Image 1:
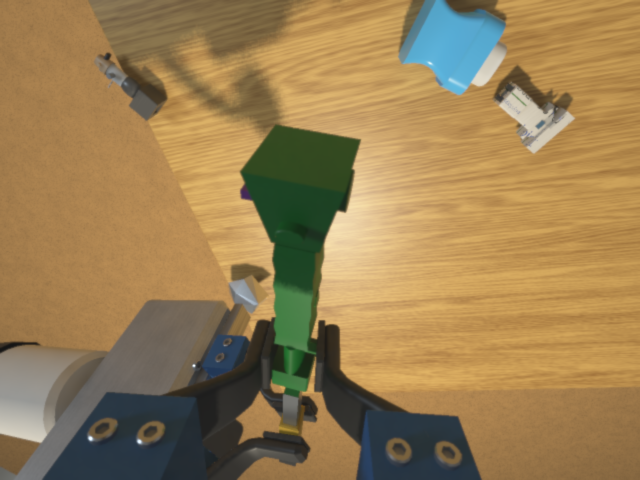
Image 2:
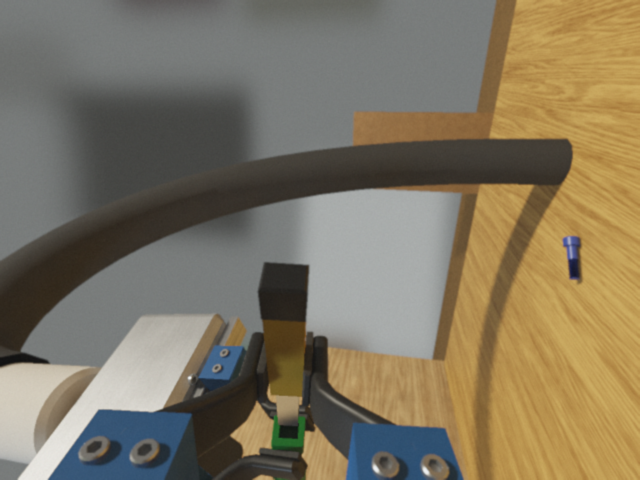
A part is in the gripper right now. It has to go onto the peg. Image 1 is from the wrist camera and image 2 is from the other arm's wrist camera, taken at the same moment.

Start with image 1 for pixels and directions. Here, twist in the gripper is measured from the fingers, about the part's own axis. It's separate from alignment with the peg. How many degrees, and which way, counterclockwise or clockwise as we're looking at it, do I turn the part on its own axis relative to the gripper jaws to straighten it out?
9.9 degrees counterclockwise

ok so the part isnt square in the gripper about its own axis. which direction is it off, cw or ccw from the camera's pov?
cw

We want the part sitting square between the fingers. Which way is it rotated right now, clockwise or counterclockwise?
Right now it's rotated clockwise, by 9.9°.
